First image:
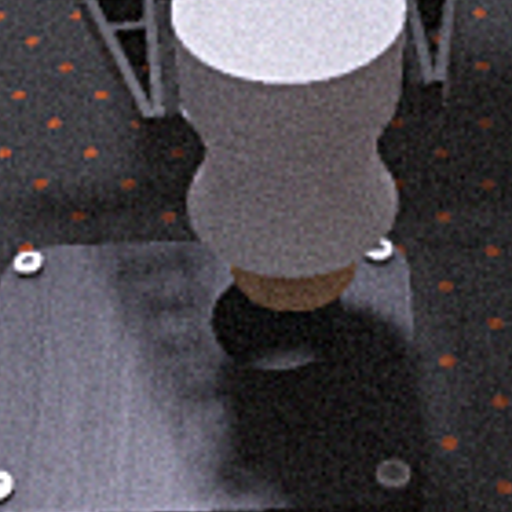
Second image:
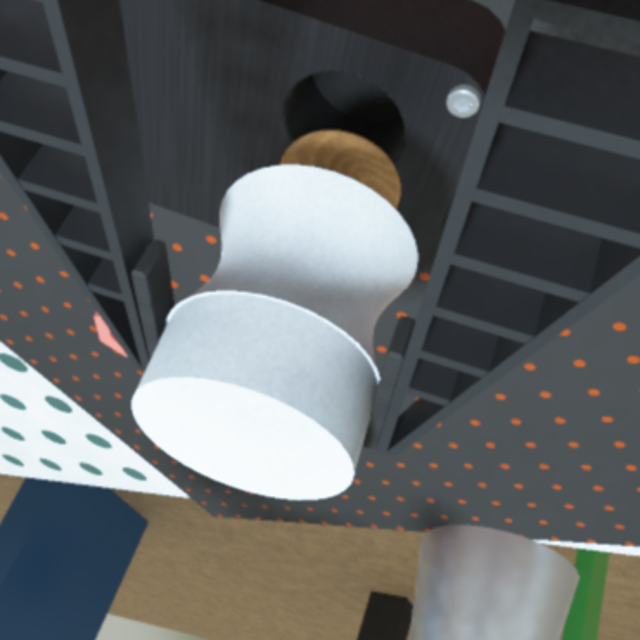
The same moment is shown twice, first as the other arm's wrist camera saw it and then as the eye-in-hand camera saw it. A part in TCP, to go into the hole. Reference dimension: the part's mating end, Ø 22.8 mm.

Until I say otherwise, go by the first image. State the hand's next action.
Move the part 3.6 mm to the left. Then push it straight in.

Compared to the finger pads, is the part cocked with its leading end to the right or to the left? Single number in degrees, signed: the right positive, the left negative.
-3

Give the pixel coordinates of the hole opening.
x=277, y=317

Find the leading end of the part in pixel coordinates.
x=293, y=265

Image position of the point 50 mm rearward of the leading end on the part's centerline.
x=289, y=44

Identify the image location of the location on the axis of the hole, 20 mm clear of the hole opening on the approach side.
x=271, y=243

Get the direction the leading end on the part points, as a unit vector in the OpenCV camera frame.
[0.01, 0.64, 0.76]

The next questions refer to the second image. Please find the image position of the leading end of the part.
x=341, y=177

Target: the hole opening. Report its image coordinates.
x=343, y=127

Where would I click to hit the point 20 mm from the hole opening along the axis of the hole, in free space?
x=311, y=200

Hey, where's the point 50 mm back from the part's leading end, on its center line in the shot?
x=256, y=403

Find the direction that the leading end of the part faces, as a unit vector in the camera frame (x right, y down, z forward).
[0.31, -0.83, 0.47]

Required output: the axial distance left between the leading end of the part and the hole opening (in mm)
13.2 mm

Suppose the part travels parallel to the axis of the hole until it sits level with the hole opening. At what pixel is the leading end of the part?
x=361, y=130

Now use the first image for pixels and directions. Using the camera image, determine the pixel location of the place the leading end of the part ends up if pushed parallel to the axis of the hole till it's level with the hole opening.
x=296, y=313
